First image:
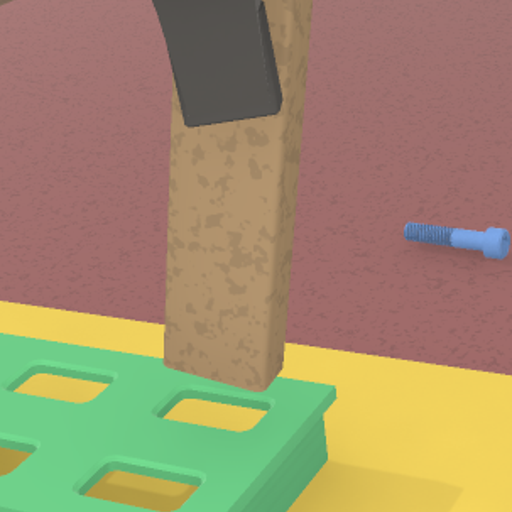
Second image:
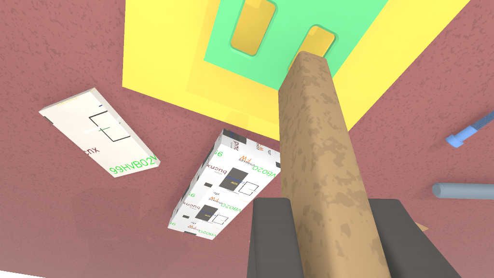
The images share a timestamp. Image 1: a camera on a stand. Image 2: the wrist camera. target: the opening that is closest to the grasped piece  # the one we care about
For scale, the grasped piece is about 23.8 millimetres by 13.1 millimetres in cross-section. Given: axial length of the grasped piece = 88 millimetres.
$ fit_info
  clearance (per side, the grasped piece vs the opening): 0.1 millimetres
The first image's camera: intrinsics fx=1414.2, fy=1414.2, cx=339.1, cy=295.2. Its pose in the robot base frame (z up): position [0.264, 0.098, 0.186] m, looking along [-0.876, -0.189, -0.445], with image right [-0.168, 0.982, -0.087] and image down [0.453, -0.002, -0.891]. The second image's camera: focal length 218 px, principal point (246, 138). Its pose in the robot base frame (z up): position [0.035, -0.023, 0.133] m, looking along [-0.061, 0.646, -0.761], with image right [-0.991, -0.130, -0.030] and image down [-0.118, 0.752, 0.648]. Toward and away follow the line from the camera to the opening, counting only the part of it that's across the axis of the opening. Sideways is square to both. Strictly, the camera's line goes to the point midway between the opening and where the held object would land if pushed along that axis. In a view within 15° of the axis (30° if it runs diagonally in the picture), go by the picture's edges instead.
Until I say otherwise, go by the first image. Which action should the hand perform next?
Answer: Tilt the grasped piece's tail end 10° left and 4° away from the camera, pivoting on its tip. Roll it 5° clockwise, as seen from its tail end. Shift the grasped piece 3 mm left and 7 mm away from the camera. Then guide it straight in.

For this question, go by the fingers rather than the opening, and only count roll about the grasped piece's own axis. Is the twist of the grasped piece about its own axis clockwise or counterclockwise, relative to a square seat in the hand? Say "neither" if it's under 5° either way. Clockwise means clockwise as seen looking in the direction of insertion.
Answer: Clockwise
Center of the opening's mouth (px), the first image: (213, 406)
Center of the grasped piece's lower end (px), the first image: (223, 364)
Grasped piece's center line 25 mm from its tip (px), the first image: (229, 262)
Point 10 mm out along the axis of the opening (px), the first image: (207, 367)
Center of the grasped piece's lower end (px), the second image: (300, 77)
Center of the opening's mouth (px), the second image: (311, 56)
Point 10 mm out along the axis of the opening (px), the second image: (315, 64)
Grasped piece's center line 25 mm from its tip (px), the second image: (306, 117)
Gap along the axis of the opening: 14 mm
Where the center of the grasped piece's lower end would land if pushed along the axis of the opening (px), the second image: (296, 65)
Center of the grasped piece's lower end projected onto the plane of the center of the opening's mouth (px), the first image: (231, 420)

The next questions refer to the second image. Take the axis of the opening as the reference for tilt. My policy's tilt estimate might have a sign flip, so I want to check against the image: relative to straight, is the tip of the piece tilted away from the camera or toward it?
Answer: The tip is tilted toward the camera.

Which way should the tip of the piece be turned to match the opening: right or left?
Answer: Left

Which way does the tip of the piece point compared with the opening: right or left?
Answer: Right
